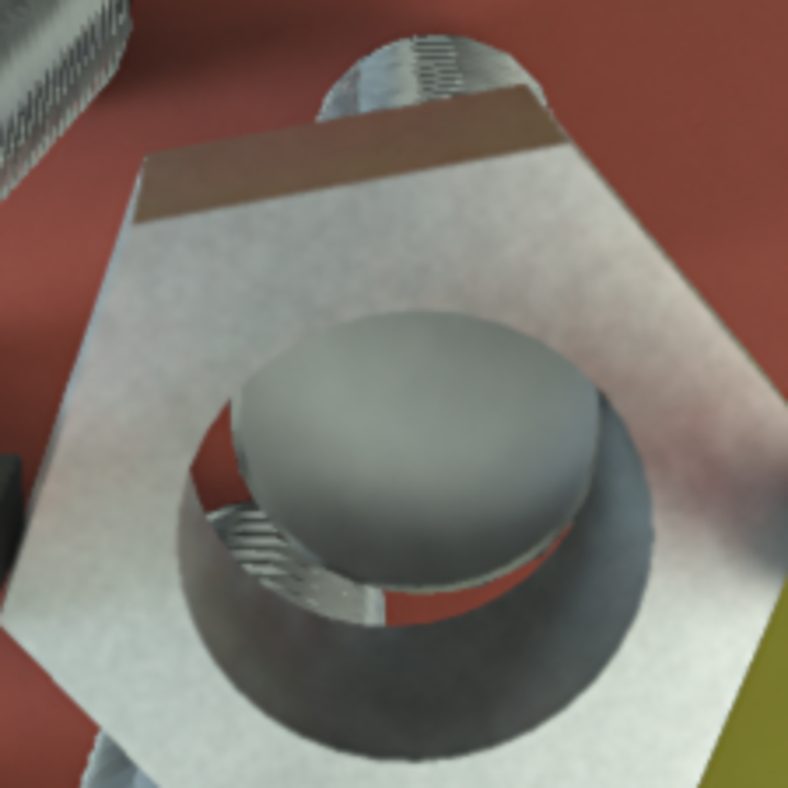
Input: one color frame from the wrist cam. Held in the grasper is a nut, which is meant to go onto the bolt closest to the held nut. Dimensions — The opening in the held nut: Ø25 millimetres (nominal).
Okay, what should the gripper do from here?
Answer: Swing the nut's rear end 5.0° left, pivoting on its leading end. Shift the nut 1.4 mm right. Then slide it straight on.
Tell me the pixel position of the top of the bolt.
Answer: [418, 419]
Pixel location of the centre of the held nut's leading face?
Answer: [394, 431]
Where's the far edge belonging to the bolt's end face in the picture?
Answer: [404, 586]
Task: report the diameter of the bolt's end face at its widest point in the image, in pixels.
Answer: 357 px
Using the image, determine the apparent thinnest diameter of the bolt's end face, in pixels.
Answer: 340 px
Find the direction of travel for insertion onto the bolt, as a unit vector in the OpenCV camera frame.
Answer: [0.02, -0.30, 0.95]
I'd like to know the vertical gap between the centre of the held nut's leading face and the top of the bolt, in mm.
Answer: 2.0 mm
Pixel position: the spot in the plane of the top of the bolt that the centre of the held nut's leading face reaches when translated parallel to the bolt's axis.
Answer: [395, 421]
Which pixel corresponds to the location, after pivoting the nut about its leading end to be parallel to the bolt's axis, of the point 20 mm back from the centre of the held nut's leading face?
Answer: [383, 541]
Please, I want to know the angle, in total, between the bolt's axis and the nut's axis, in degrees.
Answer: 5.0°
